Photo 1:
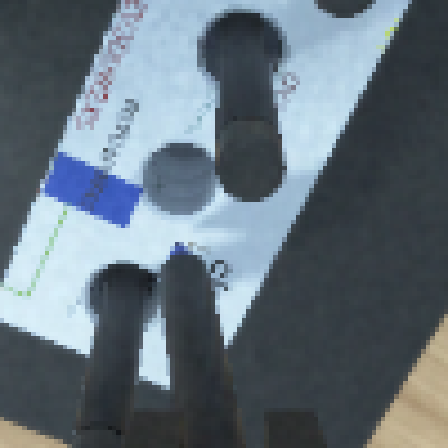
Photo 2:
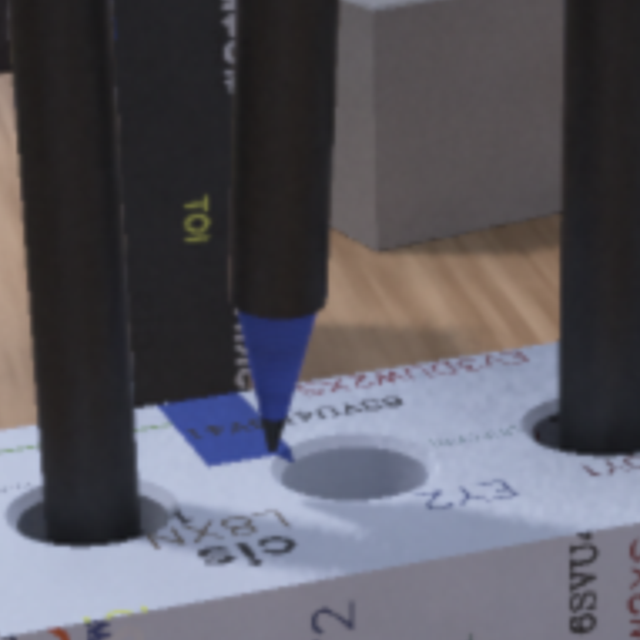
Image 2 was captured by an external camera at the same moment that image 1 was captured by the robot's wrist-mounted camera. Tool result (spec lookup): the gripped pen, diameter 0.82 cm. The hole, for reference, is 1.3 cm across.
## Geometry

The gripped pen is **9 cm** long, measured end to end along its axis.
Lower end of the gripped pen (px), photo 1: [178, 243]
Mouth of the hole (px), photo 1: [180, 181]
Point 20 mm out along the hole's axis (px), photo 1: [177, 224]
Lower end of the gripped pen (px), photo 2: [272, 450]
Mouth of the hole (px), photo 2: [354, 466]
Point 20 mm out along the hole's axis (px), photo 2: [350, 248]
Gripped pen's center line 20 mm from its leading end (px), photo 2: [279, 231]
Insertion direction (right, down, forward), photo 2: [0.03, 0.89, 0.45]
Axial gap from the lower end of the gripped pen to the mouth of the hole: 4.4 mm
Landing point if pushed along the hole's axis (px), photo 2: [274, 497]
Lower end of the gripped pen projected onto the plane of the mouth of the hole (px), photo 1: [179, 233]

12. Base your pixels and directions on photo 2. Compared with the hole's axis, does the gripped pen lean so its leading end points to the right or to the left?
Left

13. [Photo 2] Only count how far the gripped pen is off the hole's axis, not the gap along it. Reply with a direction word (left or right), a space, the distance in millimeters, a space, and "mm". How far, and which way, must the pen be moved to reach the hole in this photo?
right 7.0 mm

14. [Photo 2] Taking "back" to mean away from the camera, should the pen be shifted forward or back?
back

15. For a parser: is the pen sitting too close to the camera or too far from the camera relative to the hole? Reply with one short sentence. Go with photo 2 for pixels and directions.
It is too close to the camera.

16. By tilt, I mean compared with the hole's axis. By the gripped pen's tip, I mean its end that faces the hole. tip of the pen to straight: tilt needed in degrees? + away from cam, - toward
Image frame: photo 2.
-4.0°
